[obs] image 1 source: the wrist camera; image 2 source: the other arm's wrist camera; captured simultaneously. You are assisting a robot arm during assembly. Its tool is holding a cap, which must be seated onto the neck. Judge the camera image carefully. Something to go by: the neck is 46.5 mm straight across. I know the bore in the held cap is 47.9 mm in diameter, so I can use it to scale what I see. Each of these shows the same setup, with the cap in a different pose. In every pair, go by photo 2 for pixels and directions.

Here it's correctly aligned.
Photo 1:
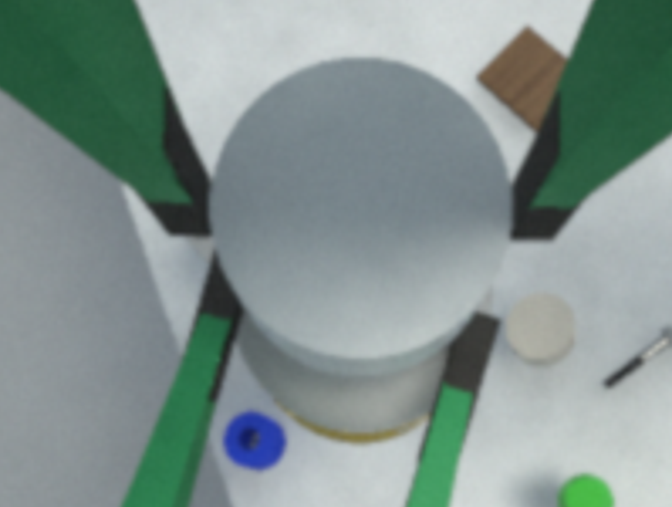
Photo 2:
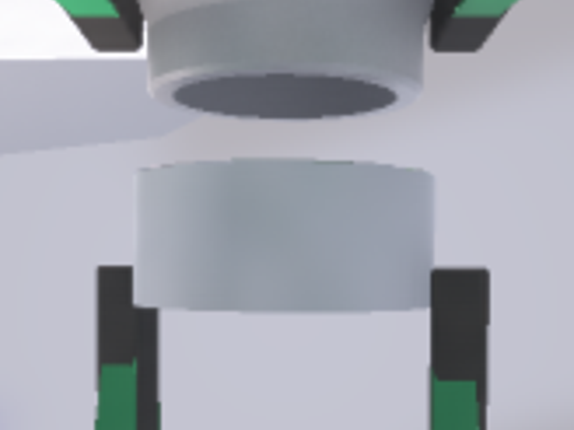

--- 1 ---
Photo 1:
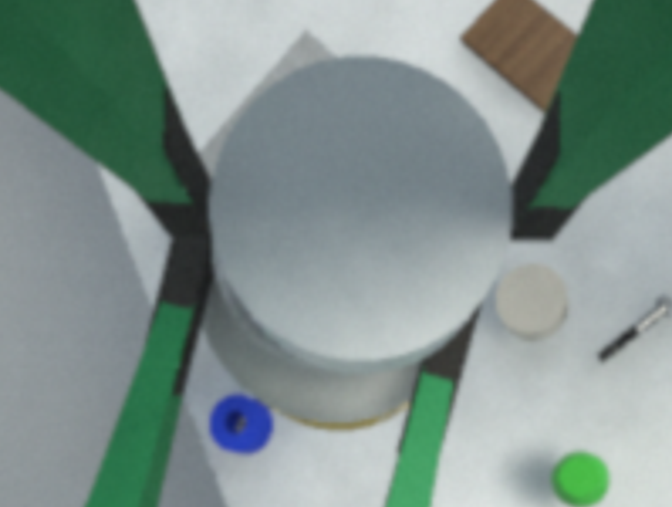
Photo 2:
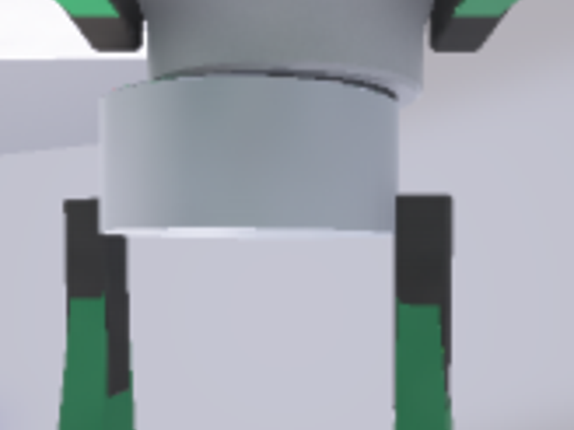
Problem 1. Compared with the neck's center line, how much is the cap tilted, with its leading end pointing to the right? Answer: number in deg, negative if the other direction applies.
0.0
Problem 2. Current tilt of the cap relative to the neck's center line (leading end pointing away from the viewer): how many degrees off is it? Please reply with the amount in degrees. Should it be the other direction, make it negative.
0.0
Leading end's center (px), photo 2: (250, 108)
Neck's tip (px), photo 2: (284, 99)
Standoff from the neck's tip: 1.2 mm

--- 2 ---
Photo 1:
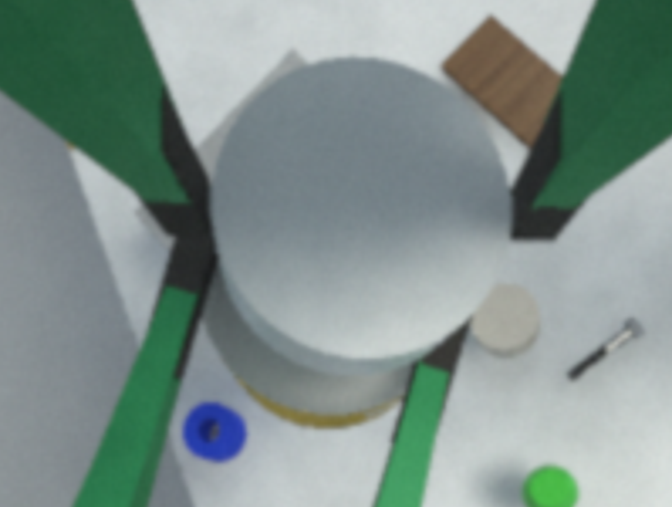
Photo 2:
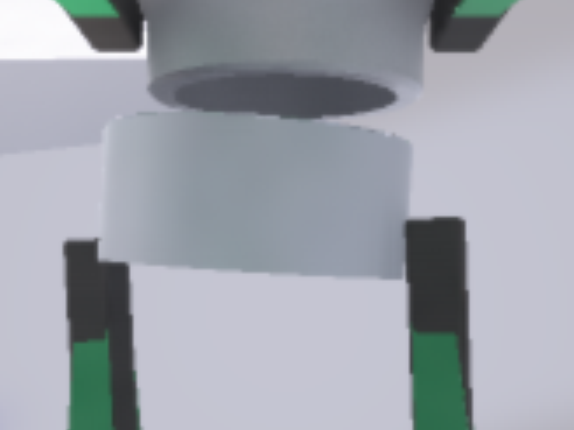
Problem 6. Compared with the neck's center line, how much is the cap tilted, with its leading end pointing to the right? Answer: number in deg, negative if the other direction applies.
3.1
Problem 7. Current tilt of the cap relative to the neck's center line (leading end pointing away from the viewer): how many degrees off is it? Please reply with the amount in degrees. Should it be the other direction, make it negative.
-1.0
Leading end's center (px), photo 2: (260, 138)
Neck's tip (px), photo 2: (284, 99)
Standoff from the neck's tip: 7.1 mm

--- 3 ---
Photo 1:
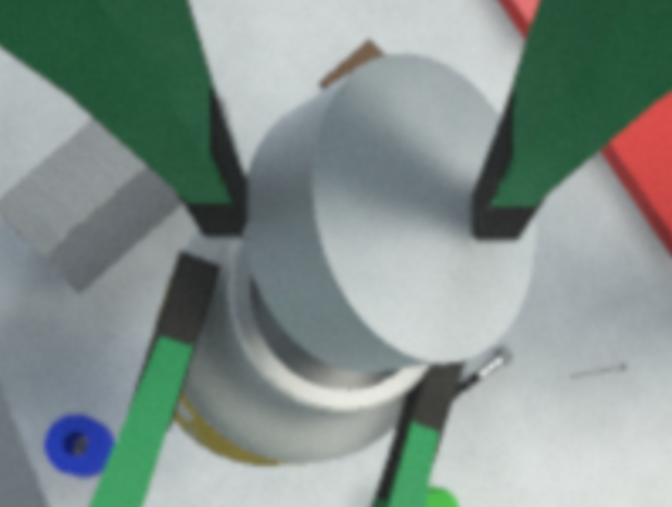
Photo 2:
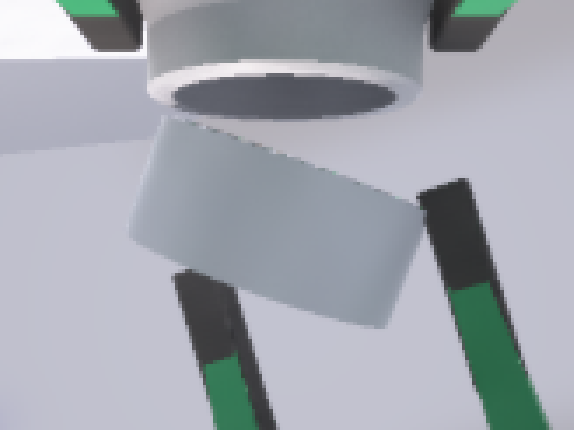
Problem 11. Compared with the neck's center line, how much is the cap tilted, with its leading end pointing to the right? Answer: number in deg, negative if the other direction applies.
19.5
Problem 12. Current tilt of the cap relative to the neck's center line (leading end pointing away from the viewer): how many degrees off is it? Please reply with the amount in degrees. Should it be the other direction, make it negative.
-4.9
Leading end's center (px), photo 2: (298, 164)
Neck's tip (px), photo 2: (284, 99)
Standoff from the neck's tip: 10.0 mm

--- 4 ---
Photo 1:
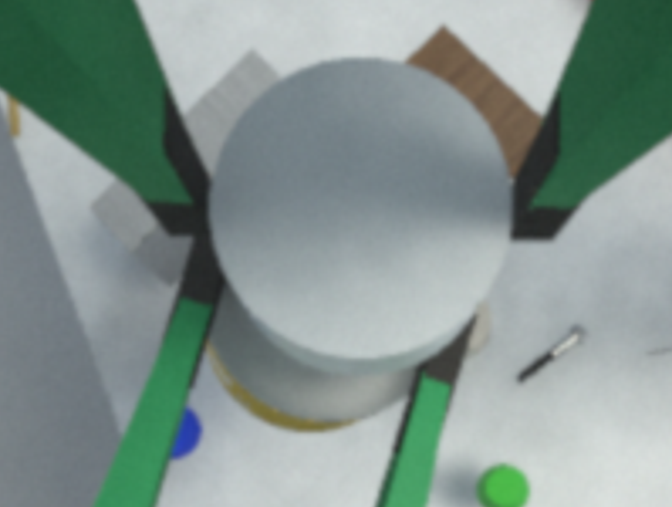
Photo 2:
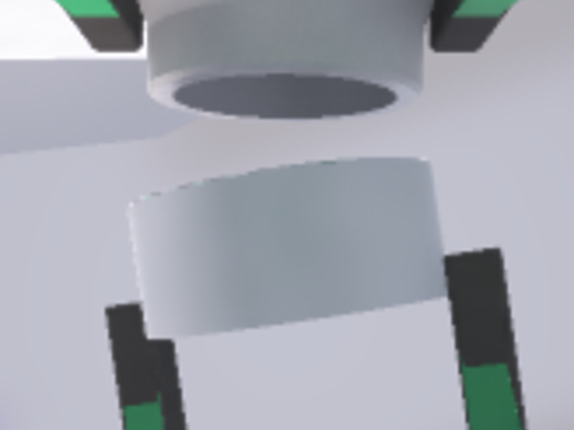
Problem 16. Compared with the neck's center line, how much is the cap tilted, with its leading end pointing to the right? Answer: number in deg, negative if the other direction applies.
-8.9
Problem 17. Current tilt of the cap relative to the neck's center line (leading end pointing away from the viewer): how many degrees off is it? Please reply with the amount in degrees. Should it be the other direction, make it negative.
2.0
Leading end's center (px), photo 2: (279, 189)
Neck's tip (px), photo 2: (284, 99)
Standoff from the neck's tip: 15.4 mm
